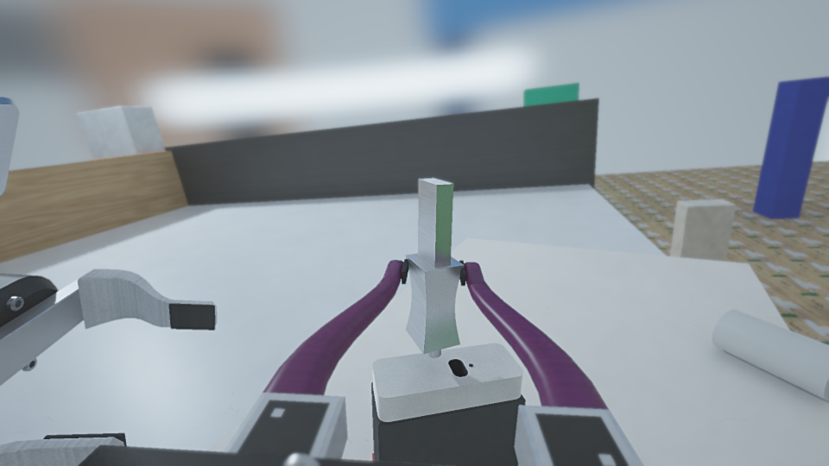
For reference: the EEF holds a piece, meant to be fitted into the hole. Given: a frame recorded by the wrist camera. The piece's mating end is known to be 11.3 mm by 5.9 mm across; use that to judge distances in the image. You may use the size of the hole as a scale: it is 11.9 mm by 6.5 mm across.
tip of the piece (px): (431, 350)
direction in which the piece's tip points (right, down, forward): [0.00, 0.96, 0.29]
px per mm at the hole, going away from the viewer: 1.4
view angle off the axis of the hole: 53°
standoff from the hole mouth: 7.0 mm
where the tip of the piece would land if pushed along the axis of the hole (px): (431, 363)
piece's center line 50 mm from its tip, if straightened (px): (433, 246)
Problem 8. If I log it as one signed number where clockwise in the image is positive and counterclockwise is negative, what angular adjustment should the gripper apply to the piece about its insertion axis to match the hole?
10°
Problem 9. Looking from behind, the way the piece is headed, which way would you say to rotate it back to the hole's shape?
Clockwise.
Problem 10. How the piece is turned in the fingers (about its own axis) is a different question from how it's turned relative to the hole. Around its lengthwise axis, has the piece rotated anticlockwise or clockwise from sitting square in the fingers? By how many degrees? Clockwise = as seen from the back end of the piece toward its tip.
anticlockwise, 27°
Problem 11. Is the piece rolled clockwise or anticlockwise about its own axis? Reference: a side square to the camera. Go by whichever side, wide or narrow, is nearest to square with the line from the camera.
anticlockwise
